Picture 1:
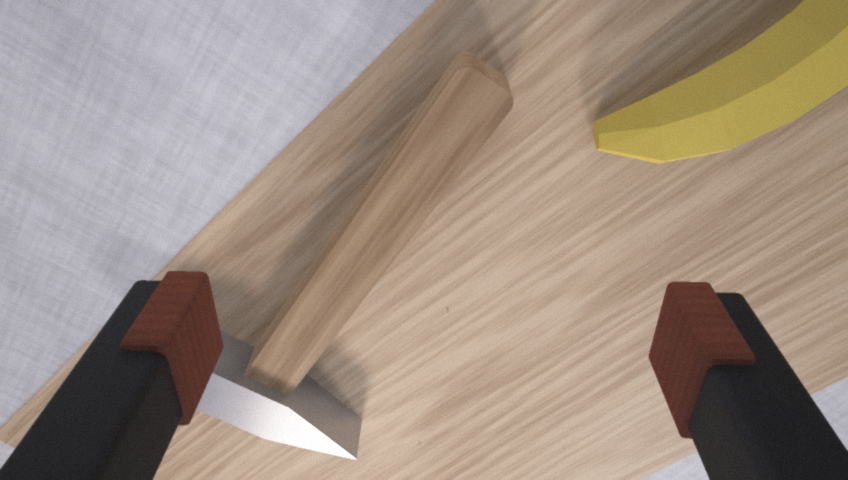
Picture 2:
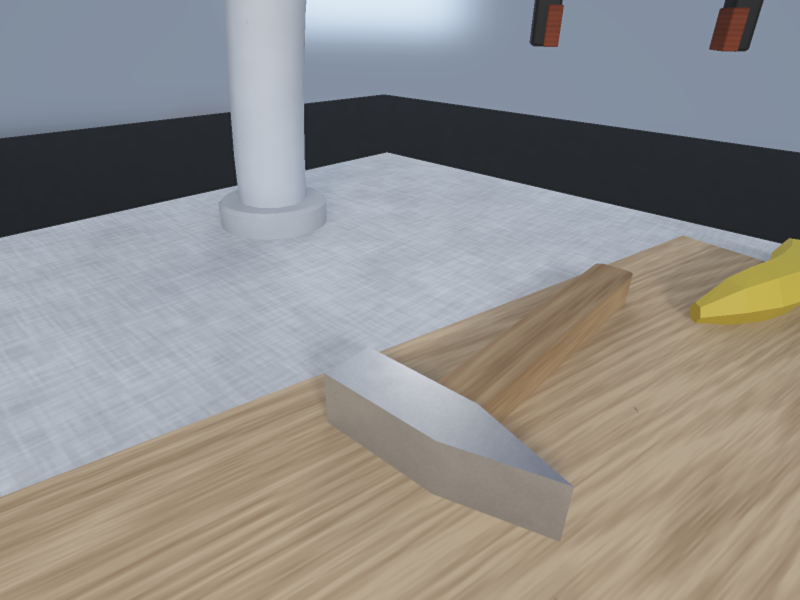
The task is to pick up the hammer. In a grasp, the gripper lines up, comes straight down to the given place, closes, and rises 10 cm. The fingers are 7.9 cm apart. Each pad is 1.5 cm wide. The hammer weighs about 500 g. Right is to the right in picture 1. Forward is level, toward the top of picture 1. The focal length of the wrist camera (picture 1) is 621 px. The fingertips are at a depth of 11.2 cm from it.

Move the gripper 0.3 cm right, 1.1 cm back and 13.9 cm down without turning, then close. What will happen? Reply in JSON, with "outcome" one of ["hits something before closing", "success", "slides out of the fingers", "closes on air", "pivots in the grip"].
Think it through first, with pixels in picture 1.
Open fingertips: [342, 105] and [550, 109]
Their height above the table: 0.6 cm
Way in: clear.
The fingers overlap it by 1.4 cm from their tips.
Width at the pads: 3.7 cm
Once gripped, the pads press on it about 20° from head-on.
Weight: about 500 g
Center of mass: [261, 376], 16.3 cm horizontally from the middle of where it's gripped
That's more twist than the pads can resist.
Answer: {"outcome": "pivots in the grip"}

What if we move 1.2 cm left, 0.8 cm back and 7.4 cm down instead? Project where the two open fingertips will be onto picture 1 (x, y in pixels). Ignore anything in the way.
[260, 170] and [534, 175]

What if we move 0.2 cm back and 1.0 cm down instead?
[235, 285] and [639, 294]
